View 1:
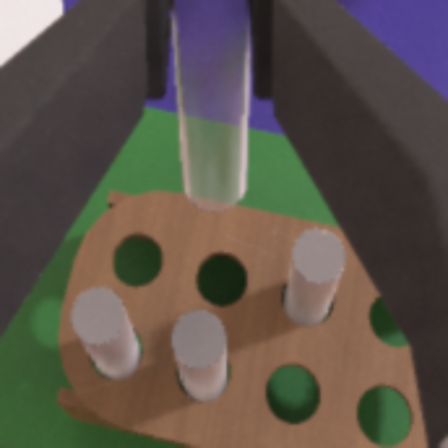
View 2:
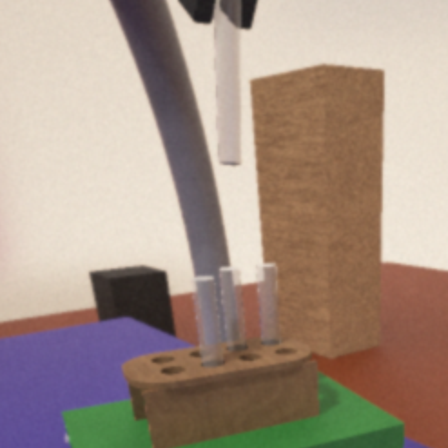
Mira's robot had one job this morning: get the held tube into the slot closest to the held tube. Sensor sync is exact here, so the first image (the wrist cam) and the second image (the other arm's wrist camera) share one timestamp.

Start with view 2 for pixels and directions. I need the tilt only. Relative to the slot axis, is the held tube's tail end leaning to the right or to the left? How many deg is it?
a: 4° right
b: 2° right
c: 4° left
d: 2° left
a
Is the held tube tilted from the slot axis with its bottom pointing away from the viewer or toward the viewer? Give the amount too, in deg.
away, 8°
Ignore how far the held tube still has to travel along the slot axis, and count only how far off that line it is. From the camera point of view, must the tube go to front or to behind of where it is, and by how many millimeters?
To front, 3.3 mm
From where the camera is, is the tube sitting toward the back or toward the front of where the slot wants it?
back
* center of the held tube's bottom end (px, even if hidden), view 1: (214,183)
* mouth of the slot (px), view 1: (221,278)
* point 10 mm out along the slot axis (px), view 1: (221,268)
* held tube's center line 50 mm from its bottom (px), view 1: (210,13)
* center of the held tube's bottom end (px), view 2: (229,163)
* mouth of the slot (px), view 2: (250,357)
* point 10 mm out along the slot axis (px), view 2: (248,337)
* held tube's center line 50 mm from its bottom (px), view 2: (226,20)
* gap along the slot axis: 86.4 mm
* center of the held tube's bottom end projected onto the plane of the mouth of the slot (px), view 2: (247,355)
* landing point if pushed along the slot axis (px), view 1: (219,295)
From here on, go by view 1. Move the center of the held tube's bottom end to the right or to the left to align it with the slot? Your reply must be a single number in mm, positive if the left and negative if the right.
-0.5
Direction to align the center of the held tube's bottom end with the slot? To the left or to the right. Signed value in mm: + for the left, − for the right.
-0.5
